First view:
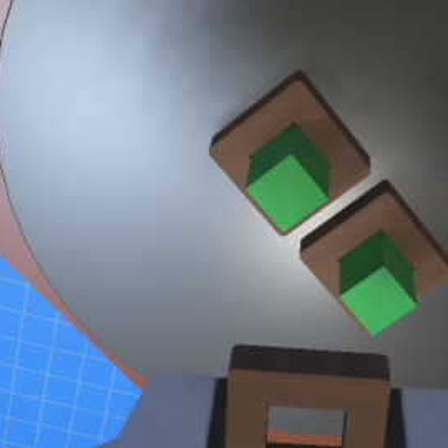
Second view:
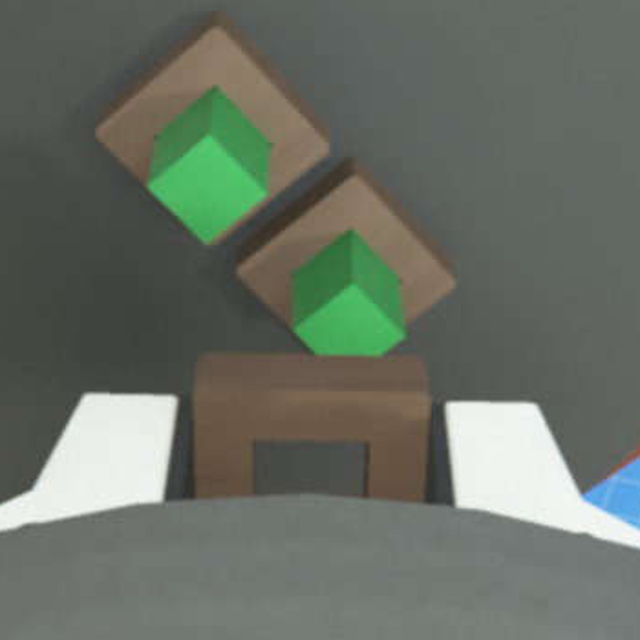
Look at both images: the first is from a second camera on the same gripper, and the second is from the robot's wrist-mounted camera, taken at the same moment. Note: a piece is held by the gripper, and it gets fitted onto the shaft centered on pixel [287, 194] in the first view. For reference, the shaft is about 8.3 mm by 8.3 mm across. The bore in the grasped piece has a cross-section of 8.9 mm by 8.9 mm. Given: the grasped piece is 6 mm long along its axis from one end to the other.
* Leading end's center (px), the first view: (306, 413)
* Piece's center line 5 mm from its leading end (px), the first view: (305, 437)
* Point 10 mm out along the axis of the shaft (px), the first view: (284, 223)
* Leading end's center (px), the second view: (310, 448)
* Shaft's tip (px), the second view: (349, 333)
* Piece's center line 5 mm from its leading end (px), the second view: (310, 483)
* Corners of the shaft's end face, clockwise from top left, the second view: (293, 330), (353, 283), (405, 336), (345, 381)
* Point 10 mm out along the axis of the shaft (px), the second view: (351, 382)
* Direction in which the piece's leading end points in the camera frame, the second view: [-0.05, -0.56, 0.83]
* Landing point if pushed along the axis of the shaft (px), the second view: (309, 236)
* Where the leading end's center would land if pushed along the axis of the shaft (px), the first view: (312, 267)

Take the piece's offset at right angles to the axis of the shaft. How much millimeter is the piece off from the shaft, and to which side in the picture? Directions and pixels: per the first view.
4 mm to the right

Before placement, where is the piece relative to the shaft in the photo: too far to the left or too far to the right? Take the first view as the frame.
It's too far to the right.

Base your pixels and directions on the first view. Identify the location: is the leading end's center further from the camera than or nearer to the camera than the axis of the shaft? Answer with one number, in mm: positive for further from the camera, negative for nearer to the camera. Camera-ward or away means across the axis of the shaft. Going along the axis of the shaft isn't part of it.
+11
